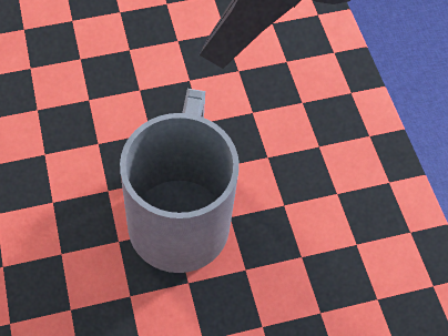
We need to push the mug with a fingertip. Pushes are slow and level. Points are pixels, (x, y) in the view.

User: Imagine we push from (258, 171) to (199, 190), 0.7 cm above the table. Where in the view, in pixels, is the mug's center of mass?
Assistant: (180, 191)

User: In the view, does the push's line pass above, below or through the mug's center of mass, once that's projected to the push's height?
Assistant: Above it

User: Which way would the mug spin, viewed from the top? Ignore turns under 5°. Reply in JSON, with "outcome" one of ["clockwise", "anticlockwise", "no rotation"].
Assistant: {"outcome": "anticlockwise"}
